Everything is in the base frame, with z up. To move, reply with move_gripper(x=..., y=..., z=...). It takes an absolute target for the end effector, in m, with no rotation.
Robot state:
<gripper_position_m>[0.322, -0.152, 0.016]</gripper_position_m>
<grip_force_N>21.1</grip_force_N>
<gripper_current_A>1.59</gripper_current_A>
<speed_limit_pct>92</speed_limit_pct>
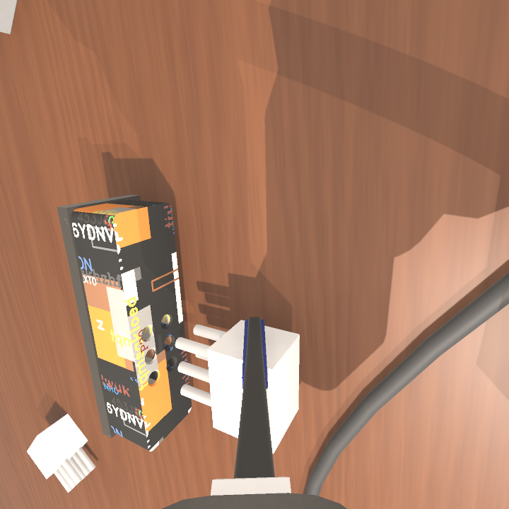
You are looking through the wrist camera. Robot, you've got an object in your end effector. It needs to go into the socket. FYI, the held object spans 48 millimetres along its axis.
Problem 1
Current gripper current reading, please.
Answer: 1.59 A
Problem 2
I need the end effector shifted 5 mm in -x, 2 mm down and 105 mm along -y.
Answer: move_gripper(x=0.317, y=-0.257, z=0.014)
